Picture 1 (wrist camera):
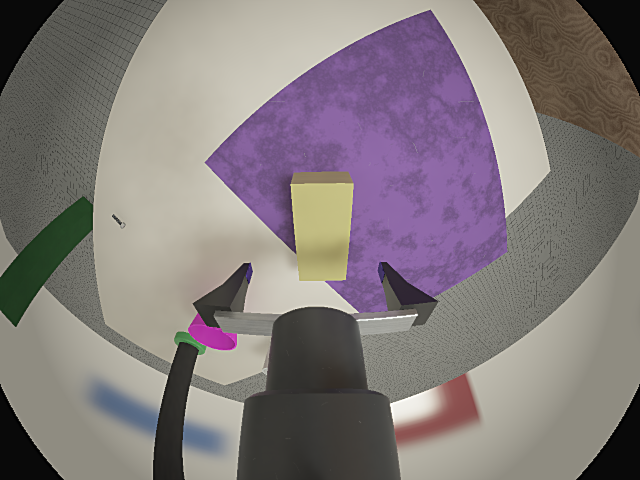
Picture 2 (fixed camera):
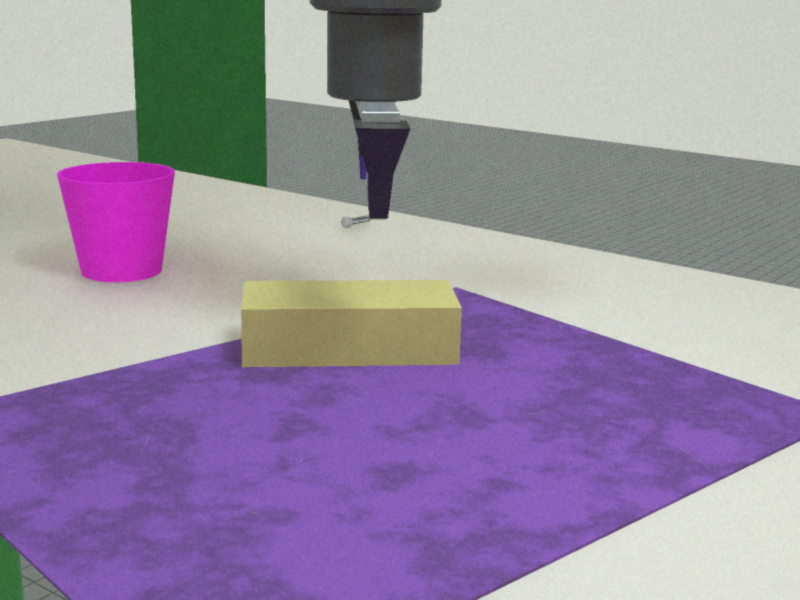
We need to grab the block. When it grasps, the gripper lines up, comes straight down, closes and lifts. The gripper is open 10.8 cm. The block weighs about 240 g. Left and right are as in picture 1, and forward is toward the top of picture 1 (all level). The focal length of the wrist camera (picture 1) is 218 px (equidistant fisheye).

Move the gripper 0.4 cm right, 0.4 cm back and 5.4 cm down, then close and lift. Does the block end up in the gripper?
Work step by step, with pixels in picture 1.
Open fingertips: (267, 235) and (369, 234)
Their height above the table: 4.0 cm
Way in: clear.
Between the pads: nothing. They close 0.4 cm short of it.
Answer: No

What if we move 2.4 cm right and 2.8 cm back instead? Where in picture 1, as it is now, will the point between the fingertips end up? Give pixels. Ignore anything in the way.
(341, 288)

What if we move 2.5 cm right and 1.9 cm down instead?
(342, 252)

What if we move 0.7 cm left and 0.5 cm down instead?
(307, 263)

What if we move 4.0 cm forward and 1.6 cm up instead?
(314, 239)

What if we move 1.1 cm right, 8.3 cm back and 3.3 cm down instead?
(324, 299)

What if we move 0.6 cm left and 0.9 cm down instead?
(308, 260)

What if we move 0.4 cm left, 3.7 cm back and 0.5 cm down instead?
(311, 291)

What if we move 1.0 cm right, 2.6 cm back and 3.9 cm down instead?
(325, 259)
